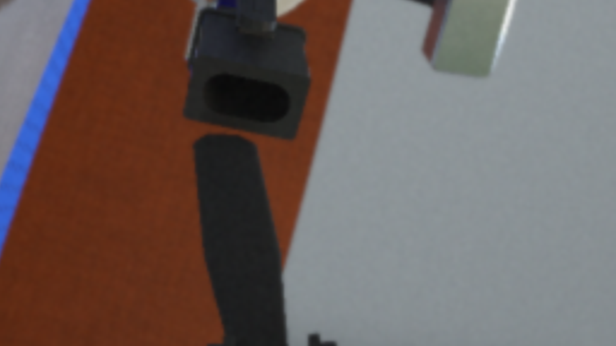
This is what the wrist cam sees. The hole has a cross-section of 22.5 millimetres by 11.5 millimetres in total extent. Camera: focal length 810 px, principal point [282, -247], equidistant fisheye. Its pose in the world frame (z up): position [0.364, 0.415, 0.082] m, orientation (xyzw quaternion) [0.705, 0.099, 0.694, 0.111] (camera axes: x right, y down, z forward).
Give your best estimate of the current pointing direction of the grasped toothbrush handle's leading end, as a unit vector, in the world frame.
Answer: [0.98, 0.05, -0.19]
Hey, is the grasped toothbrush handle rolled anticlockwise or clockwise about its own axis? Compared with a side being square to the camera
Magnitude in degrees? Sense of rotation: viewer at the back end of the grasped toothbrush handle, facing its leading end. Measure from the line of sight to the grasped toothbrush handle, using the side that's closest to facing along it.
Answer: clockwise, 14 degrees
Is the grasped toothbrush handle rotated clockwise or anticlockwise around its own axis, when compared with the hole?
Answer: anticlockwise
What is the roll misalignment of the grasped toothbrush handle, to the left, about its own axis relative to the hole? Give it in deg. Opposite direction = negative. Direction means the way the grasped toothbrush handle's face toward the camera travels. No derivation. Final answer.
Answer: 5
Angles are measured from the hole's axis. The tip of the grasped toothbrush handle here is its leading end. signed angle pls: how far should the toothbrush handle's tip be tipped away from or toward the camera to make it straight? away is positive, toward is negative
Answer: +8°
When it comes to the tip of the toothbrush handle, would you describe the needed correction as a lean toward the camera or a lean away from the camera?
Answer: Away
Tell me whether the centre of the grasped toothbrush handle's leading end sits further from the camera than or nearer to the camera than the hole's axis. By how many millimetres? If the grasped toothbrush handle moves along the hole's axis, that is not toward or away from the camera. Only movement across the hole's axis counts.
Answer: further, 11 mm
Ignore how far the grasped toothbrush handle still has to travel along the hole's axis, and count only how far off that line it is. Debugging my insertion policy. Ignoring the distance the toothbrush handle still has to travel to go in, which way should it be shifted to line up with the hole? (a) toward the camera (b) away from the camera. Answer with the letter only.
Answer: a
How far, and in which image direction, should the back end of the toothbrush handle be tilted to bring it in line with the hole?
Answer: 7° to the left
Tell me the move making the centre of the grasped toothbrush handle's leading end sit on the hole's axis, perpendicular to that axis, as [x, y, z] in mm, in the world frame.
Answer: [0.8, 12.3, 2.4]
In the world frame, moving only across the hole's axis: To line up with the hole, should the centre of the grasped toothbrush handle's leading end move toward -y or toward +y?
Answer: +y
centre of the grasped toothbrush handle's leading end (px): [223, 138]
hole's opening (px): [246, 98]
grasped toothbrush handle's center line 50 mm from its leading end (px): [244, 268]
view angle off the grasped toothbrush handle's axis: 34 degrees
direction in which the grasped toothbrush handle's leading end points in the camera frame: [-0.15, -0.12, 0.98]
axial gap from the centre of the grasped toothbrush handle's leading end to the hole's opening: 1 mm
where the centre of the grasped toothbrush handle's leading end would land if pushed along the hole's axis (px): [224, 137]
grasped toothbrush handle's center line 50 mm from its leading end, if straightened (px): [217, 242]
